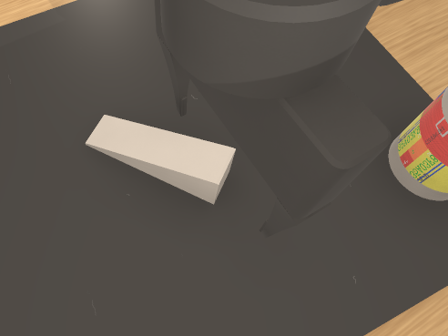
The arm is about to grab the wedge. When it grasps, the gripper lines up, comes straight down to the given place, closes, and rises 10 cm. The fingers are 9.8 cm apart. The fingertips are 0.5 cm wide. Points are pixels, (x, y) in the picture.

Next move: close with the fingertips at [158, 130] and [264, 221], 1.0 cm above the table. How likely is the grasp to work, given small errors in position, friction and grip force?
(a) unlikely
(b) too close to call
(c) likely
a
